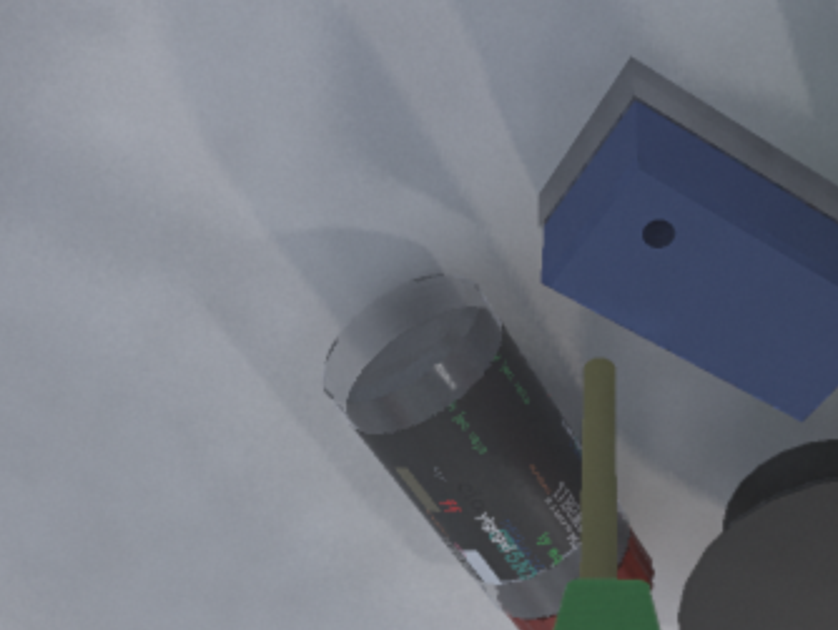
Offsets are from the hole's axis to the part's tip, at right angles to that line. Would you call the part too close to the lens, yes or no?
Yes

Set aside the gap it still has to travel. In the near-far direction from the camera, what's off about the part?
It's too near the camera.

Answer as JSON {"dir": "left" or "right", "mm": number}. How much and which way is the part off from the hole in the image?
{"dir": "left", "mm": 9.1}
